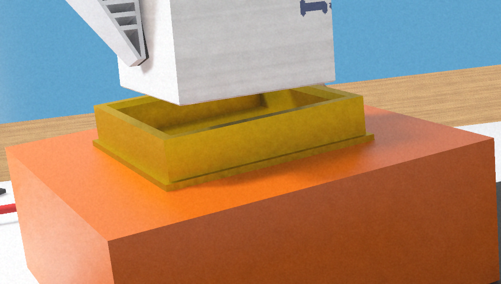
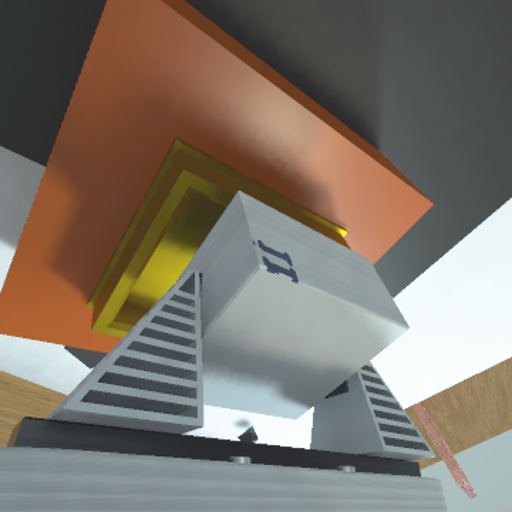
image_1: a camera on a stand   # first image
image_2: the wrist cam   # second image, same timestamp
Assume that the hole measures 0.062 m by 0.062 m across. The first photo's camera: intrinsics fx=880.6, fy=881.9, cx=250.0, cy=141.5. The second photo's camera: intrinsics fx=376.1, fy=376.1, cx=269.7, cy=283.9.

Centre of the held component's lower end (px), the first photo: (223, 84)
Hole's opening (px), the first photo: (221, 100)
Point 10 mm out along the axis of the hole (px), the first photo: (217, 73)
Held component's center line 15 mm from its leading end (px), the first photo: (220, 40)
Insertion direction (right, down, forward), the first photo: [0.11, 0.96, 0.25]
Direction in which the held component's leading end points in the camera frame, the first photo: [0.08, 0.97, 0.21]
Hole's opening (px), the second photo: (225, 292)
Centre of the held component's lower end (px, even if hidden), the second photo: (262, 285)
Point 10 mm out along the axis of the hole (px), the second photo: (230, 311)
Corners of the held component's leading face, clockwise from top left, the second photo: (239, 191), (365, 258), (277, 347), (156, 312)
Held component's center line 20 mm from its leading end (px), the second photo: (273, 328)
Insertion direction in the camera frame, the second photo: [-0.25, -0.68, 0.69]
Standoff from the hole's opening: 8.7 mm
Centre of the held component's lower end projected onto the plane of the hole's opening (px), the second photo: (256, 269)
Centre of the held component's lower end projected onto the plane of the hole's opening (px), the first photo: (226, 109)
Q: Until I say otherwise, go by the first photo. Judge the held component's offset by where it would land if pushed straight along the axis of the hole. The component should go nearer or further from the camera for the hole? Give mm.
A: Further, 15.1 mm.
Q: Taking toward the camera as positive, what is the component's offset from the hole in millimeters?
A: 15.1 mm
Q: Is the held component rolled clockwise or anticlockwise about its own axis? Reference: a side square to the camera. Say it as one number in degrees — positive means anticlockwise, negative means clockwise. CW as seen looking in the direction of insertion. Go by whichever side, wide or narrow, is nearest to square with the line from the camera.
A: 24
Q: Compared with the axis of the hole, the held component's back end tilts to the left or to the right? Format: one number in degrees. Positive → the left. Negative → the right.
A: -2
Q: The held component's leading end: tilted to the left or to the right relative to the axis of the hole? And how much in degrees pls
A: Left, 2°
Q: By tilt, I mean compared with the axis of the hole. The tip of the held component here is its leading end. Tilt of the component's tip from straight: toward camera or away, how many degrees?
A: Toward, 2°
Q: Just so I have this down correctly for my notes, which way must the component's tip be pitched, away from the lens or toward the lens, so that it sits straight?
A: Away
